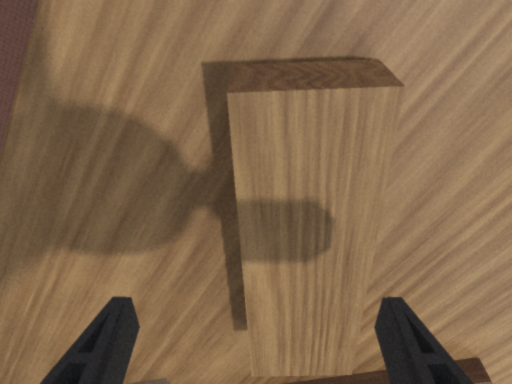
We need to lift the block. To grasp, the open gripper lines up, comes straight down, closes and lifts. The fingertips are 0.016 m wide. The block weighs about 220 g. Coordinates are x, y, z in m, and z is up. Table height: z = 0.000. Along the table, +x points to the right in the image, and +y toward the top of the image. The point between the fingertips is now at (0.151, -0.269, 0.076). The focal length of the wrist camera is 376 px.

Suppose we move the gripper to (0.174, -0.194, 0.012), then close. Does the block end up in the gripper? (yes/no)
no

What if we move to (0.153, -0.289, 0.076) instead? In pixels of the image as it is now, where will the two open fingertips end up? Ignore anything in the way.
(149, 345) and (372, 345)

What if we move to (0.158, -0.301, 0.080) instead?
(166, 374) and (384, 374)

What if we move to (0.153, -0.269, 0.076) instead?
(142, 311) and (384, 312)

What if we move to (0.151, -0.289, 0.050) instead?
(159, 294) and (354, 294)
